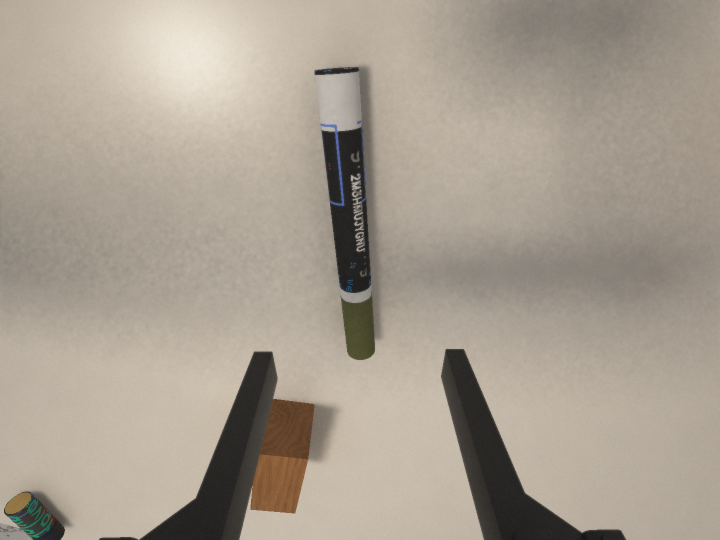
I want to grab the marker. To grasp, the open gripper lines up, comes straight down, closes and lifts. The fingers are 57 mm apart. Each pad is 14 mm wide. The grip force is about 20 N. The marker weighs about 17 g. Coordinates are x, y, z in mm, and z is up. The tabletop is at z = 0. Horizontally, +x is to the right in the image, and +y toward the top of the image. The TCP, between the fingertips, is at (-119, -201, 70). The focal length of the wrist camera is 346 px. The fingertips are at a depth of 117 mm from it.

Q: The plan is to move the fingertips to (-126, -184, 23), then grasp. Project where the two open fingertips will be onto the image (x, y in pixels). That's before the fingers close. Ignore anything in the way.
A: (273, 252) and (407, 250)

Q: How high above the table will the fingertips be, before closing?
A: 23 mm

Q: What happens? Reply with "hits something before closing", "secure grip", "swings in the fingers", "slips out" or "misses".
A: misses
